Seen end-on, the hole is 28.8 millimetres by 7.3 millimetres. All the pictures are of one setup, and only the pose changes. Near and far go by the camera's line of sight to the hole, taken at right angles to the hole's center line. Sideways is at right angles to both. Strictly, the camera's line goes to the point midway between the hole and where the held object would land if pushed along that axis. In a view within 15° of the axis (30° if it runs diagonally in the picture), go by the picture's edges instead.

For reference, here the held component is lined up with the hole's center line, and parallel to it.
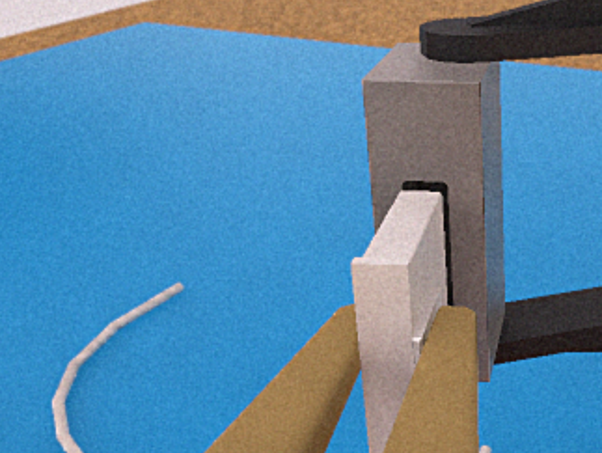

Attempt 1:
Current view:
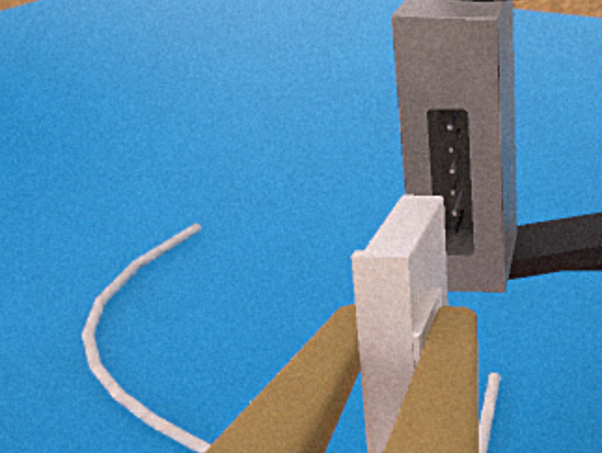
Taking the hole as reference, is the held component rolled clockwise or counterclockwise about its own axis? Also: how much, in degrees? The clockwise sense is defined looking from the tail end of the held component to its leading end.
0.0°
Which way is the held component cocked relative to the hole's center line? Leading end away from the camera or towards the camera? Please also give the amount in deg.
Away, 5.5°
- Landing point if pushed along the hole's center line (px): x=450, y=211

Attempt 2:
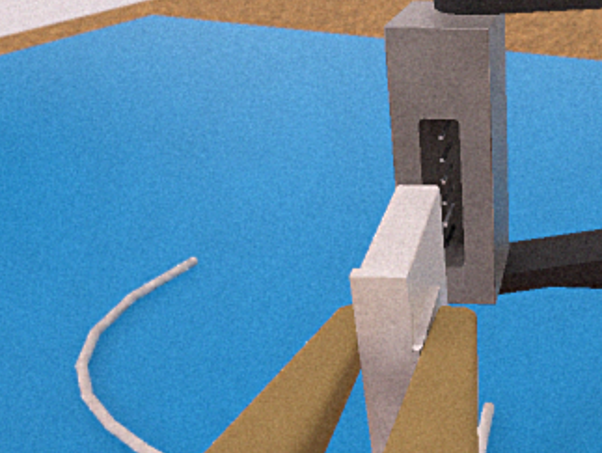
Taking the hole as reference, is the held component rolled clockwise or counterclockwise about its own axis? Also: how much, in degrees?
0.0°
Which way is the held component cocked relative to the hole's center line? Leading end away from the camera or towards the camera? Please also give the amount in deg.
Towards, 4.6°
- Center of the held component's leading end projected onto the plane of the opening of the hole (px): x=449, y=206

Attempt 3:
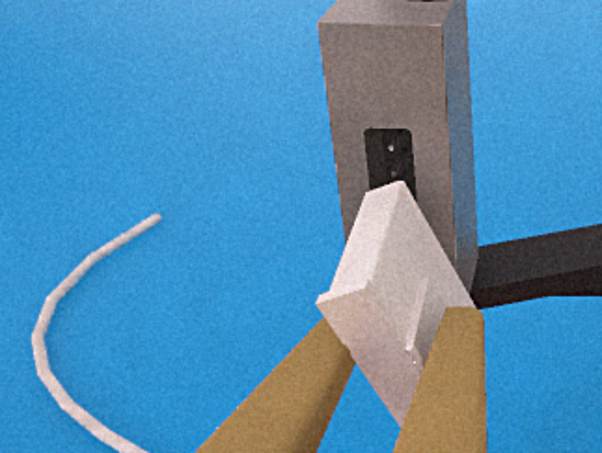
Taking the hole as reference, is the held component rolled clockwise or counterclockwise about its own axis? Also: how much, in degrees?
Counterclockwise, 22.3°
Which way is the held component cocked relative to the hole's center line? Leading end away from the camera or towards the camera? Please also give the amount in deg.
Towards, 4.3°
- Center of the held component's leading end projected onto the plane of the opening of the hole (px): x=428, y=248

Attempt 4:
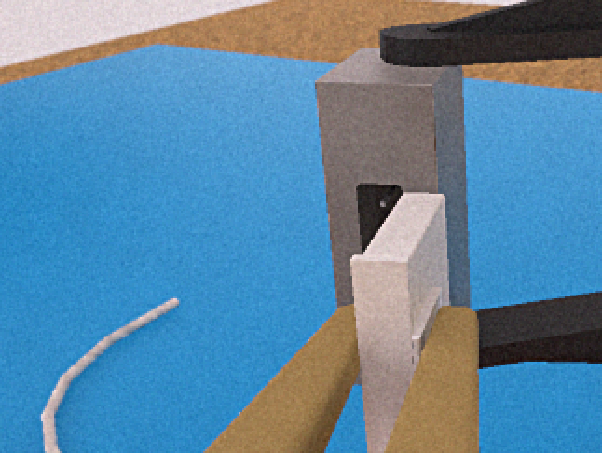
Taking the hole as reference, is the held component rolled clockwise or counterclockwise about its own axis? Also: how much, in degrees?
0.0°
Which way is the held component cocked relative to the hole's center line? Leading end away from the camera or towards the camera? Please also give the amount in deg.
0.0°
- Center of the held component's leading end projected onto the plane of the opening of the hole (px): x=430, y=270
